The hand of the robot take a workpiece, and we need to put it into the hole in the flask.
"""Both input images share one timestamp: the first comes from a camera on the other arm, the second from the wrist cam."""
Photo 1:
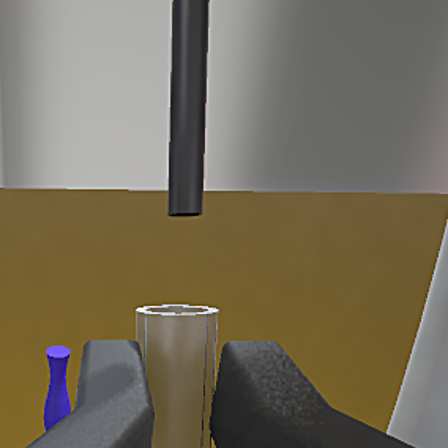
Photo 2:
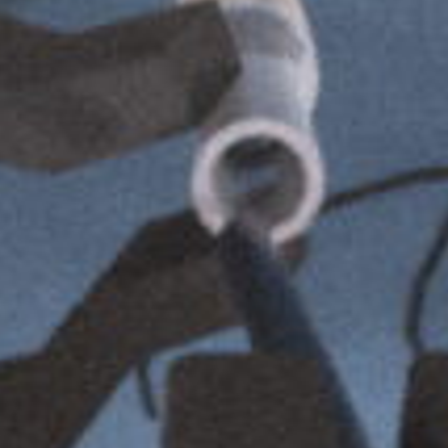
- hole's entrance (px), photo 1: (176, 309)
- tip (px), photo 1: (185, 214)
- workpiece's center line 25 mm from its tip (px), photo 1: (189, 54)
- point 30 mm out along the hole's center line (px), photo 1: (182, 128)
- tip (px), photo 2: (243, 242)
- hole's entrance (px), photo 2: (257, 184)
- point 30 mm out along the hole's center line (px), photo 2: (268, 275)
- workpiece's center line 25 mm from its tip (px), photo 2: (277, 324)
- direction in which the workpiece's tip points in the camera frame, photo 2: [0.03, -0.46, 0.89]
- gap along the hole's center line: 16.1 mm
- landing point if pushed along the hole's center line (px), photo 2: (239, 196)
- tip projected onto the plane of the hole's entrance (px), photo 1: (181, 311)
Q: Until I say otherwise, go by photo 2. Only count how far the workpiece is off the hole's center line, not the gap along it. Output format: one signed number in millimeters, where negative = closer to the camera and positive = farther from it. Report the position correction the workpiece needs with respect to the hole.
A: -1.0
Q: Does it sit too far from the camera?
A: Yes.
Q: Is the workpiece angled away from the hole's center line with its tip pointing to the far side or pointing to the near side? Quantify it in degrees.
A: far side, 1°
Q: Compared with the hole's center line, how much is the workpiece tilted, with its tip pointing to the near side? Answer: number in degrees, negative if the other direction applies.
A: -1
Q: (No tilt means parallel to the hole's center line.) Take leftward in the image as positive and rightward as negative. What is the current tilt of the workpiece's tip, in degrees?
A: 5°
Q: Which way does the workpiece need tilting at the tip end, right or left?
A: Right
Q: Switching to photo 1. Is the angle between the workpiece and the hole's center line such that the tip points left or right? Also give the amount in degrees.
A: 0°
